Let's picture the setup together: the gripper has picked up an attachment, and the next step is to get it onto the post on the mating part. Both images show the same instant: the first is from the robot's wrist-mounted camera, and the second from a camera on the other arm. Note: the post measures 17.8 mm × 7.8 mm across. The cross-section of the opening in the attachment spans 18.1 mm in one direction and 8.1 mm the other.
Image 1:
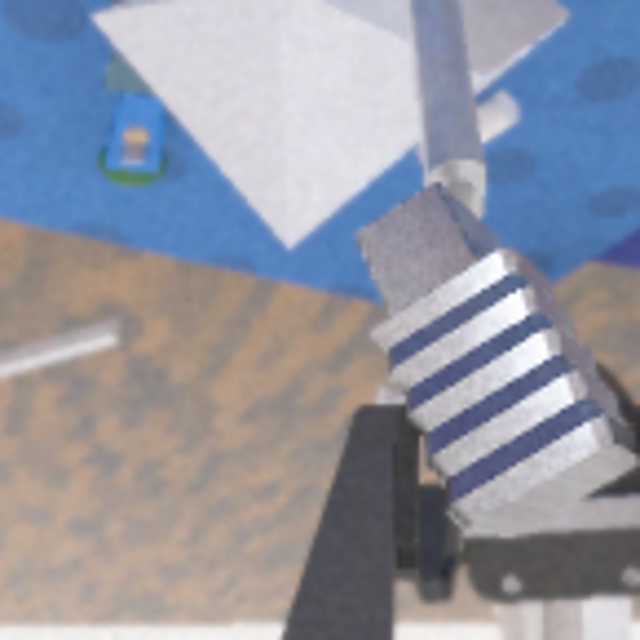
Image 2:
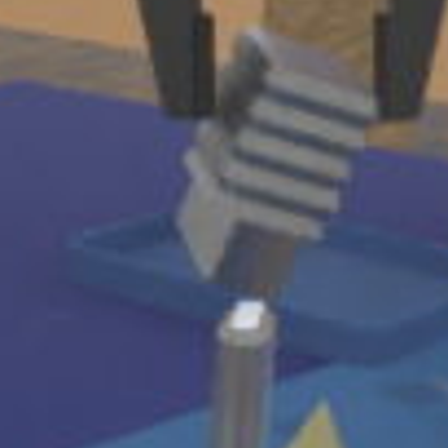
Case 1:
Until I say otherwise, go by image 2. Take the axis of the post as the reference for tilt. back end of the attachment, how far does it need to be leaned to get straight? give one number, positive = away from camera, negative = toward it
+5°
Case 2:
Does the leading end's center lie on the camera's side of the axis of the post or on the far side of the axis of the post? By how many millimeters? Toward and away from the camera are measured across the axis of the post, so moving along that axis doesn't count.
far side, 5.7 mm
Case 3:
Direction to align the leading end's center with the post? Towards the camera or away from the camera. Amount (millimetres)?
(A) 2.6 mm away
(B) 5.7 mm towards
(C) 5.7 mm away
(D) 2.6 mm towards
B
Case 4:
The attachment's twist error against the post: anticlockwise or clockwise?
The twist error is anticlockwise.
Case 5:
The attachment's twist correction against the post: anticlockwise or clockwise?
The twist correction is clockwise.
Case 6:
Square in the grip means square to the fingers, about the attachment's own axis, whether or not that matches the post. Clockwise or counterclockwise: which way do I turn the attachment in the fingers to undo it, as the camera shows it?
clockwise
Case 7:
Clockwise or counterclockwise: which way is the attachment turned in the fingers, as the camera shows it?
counterclockwise
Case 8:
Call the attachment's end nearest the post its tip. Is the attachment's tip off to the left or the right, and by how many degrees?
The left, 19°
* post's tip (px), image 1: (458,208)
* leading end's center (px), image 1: (428,233)
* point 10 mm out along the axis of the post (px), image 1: (466,274)
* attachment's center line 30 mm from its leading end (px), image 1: (539,454)
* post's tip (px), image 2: (247,314)
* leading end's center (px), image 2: (225,261)
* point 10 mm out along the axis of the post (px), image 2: (252,251)
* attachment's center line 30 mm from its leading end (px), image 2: (299,89)
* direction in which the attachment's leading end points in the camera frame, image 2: [-0.38, 0.89, 0.26]
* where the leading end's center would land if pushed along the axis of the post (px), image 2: (222,300)
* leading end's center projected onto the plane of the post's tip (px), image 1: (423,190)
